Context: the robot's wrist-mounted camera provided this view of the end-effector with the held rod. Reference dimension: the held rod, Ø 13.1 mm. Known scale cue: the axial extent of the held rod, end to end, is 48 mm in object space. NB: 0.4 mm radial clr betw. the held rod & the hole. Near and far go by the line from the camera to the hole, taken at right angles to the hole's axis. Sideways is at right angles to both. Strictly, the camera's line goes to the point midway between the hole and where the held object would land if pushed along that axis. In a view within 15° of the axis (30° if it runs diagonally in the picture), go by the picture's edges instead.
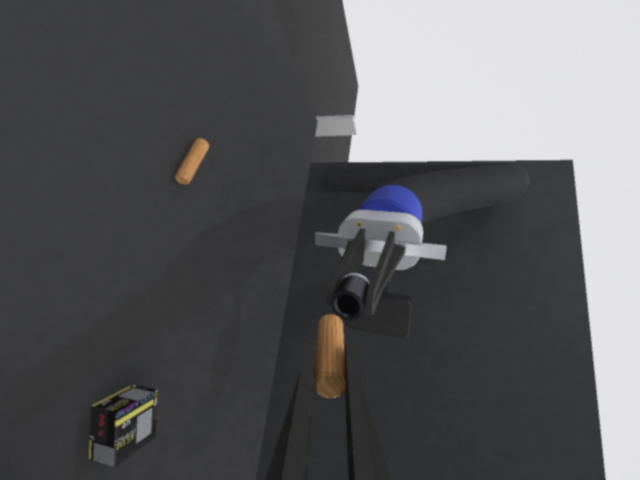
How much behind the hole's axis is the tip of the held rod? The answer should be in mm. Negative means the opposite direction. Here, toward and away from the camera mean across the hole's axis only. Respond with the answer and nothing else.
-0.9
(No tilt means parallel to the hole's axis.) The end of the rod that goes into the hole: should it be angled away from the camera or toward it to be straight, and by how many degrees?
Toward the camera, 10°
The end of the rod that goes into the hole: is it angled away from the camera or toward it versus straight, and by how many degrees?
Away from the camera, 10°
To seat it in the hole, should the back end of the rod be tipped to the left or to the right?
left
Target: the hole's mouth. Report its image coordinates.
x=347, y=305
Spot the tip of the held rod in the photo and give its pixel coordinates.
x=330, y=323
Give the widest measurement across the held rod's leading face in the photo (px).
20 px
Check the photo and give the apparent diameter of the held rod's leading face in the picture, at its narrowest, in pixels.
17 px
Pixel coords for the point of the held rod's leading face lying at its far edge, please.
x=327, y=331
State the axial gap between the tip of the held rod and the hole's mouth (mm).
23.9 mm
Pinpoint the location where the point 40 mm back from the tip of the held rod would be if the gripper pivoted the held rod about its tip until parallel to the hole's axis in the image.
x=303, y=375
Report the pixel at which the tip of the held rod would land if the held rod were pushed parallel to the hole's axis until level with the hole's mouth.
x=342, y=301
